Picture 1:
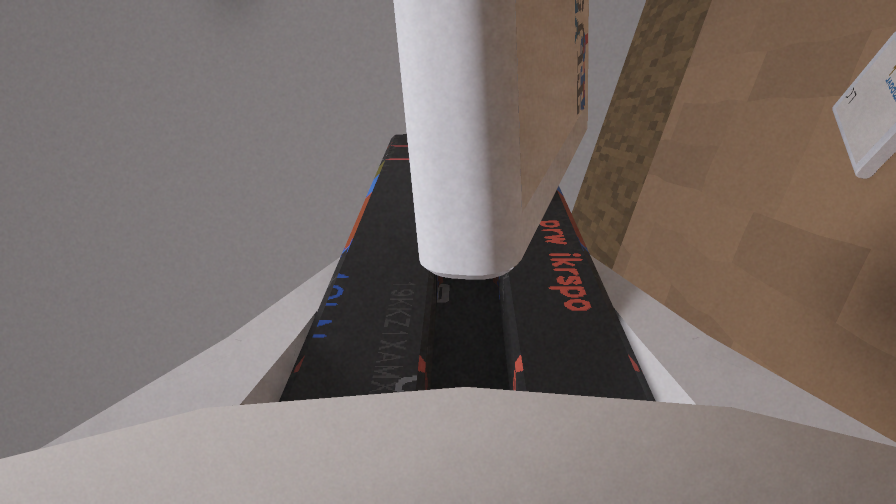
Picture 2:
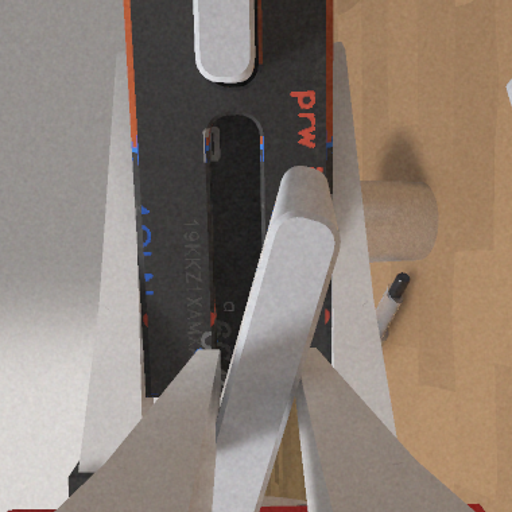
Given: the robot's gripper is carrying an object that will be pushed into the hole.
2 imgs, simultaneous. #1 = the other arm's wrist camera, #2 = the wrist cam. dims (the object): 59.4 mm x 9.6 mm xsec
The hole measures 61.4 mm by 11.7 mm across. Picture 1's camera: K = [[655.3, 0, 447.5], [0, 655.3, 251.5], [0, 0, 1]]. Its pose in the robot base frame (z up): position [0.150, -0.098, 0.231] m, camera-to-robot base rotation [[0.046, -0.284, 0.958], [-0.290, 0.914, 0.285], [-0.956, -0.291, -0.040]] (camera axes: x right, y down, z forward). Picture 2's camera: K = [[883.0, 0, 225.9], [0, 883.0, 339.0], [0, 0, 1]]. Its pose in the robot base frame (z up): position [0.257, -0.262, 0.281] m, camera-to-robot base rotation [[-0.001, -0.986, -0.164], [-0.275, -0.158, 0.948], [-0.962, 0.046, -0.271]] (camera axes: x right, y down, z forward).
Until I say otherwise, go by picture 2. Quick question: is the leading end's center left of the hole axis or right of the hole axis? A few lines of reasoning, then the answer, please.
Leading end at [270, 304], hole at [237, 250]
Gap along the axis ≈ 21.5 mm
Pushed straight in, it lands at [268, 282]
Its miss has a component of 31.9 px right
Scale that way ≈ 4.27 px/mm
Offset = 31.9 / 4.27 = 7.5 mm
=> right
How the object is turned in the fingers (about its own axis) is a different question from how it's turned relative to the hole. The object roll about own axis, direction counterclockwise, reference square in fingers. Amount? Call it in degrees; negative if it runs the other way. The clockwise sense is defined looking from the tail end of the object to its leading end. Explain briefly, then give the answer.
Across its leading end, its midline runs from [252, 299] to [288, 309]
Square in the fingers, that would run from [251, 304] to [289, 303]
So it's rolled about 16° clockwise
=> -16
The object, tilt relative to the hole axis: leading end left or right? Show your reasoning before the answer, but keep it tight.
Leading end at [270, 304]
50 mm back along its center line: [258, 380]
If it were straight, that would be at [276, 380]
The difference has a component of 18.2 px left
At about 6.34 px/mm, that's 18.2 / 6.34 = 2.9 mm
Its tail end leans asin(2.9 / 50) = 3° that way, so its leading end points right
=> right
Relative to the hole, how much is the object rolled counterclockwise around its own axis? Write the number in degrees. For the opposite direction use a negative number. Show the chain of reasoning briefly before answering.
Across its leading end, its midline runs from [252, 299] to [288, 309]
Matched to the hole, that would run from [251, 304] to [289, 303]
So it's rolled about 16° clockwise
=> -16
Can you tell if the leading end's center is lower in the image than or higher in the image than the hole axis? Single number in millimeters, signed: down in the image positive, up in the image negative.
+7.5
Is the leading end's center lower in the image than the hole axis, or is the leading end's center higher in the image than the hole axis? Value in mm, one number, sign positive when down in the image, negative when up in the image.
+7.5
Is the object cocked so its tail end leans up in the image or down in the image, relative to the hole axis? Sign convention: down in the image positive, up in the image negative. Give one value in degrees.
0
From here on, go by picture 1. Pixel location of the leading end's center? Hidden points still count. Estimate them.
[525, 181]
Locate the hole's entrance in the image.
[469, 303]
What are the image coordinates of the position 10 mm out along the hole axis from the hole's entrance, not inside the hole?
[468, 242]
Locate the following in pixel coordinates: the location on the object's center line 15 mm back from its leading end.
[522, 60]
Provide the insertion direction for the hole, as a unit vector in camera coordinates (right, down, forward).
[0.02, 0.92, 0.39]
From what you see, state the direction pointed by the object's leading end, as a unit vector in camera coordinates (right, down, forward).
[0.07, 0.92, 0.39]
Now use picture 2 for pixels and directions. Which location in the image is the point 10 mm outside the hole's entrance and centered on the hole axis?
[236, 258]
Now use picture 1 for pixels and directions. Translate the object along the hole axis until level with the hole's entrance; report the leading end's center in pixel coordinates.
[521, 328]
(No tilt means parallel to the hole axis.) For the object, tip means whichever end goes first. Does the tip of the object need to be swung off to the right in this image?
No.
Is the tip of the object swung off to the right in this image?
Yes.
